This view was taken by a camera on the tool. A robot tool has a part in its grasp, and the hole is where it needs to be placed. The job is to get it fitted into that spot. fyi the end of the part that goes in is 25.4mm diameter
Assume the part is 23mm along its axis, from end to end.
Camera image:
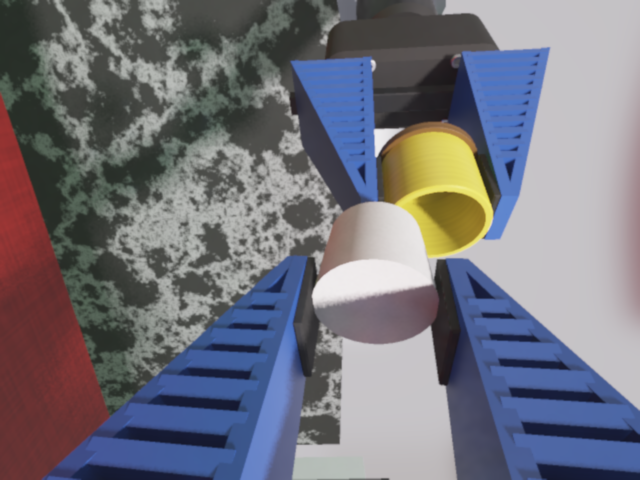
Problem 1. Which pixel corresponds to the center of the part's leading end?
[374, 239]

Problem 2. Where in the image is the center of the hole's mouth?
[436, 226]

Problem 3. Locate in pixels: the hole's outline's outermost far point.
[437, 254]

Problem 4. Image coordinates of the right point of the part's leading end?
[420, 234]

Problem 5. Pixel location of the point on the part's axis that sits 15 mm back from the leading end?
[374, 279]

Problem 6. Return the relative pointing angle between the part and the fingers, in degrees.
0 deg

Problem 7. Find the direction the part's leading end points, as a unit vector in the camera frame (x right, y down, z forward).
[0.12, -0.63, 0.77]

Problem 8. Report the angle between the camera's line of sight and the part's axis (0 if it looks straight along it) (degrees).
39 deg

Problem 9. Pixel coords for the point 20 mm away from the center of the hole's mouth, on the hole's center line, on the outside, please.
[448, 285]

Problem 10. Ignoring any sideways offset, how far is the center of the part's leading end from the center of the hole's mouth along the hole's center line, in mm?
8.2 mm

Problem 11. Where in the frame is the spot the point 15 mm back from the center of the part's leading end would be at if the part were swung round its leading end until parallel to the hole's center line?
[376, 286]

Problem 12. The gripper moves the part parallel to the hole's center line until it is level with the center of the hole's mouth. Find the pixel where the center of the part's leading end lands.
[373, 217]

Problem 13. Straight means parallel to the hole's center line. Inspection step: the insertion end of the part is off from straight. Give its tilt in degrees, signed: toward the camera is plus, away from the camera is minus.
-10°

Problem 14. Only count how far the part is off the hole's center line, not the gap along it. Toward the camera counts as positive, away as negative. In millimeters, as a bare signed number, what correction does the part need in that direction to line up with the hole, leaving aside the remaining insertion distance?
-7.0

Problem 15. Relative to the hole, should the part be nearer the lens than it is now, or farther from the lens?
Farther
